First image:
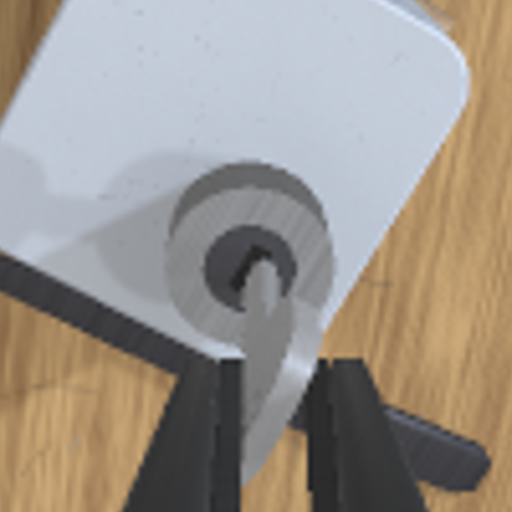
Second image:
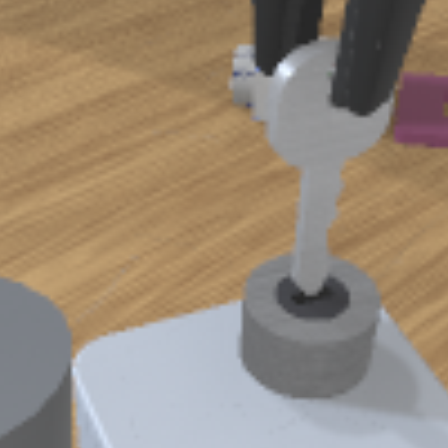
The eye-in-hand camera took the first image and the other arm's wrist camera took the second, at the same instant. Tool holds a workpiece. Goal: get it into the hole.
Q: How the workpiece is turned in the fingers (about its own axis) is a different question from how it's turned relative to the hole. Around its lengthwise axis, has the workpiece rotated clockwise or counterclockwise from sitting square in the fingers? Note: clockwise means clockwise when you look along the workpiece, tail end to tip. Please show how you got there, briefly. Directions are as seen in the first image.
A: Across its tip, its midline runs from (250, 271) to (264, 278)
Square in the fingers, that would run from (249, 275) to (265, 275)
So it's rolled about 27° clockwise
Answer: Clockwise
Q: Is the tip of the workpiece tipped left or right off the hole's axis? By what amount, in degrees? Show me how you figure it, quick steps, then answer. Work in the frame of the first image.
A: Tip at (257, 275)
30 mm back along its center line: (263, 366)
If it were straight, that would be at (263, 366)
The difference has a component of 0.0 px left
At about 8.81 px/mm, that's 0.0 / 8.81 = 0.0 mm
Its tail end leans asin(0.0 / 30) = 0° that way
Answer: 0 degrees
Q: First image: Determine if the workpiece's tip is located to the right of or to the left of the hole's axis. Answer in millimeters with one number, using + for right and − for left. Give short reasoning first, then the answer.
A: Tip at (257, 275), hole at (249, 269)
Gap along the axis ≈ 0.1 mm
Pushed straight in, it lands at (257, 275)
Its miss has a component of 7.3 px right
Scale that way ≈ 7.46 px/mm
Offset = 7.3 / 7.46 = 1.0 mm
Answer: +1.0
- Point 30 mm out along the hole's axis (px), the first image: (254, 359)
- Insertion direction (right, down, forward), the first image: [-0.03, -0.42, 0.91]
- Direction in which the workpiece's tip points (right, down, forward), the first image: [-0.03, -0.42, 0.91]
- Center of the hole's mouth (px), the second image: (312, 295)
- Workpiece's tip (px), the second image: (310, 289)
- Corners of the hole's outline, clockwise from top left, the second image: (289, 295), (327, 285), (335, 295), (296, 305)
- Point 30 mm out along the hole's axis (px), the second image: (330, 143)
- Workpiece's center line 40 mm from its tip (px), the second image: (334, 80)
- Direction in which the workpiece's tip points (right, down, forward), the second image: [-0.04, 0.71, 0.70]
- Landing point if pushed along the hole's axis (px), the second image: (310, 290)
